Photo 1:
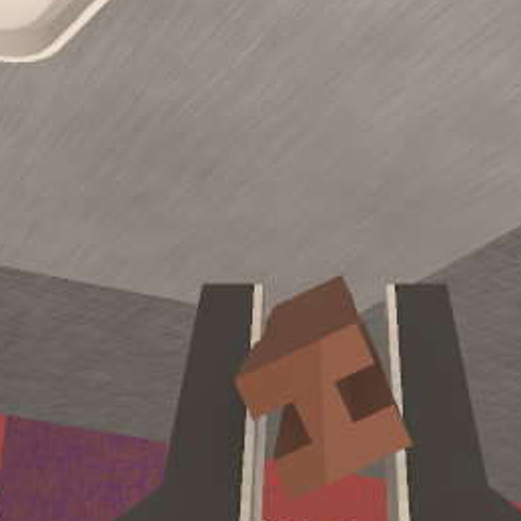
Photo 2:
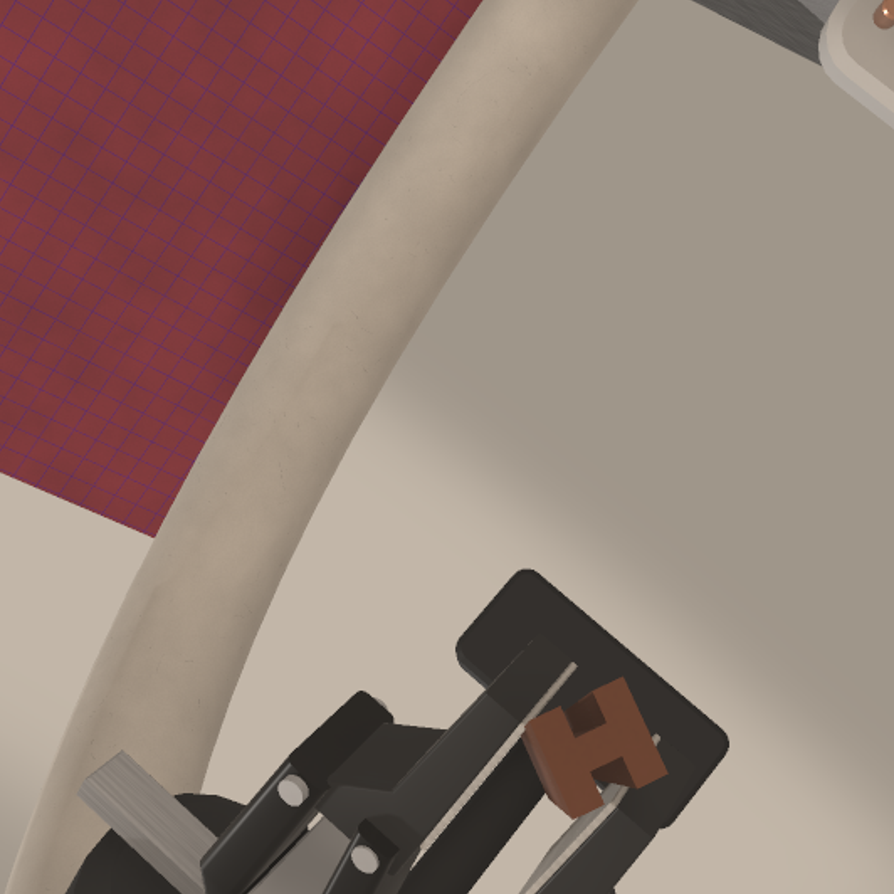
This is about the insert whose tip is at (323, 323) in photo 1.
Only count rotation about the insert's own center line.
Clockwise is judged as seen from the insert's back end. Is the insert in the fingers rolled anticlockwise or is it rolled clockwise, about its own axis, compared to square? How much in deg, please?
anticlockwise, 25.1°
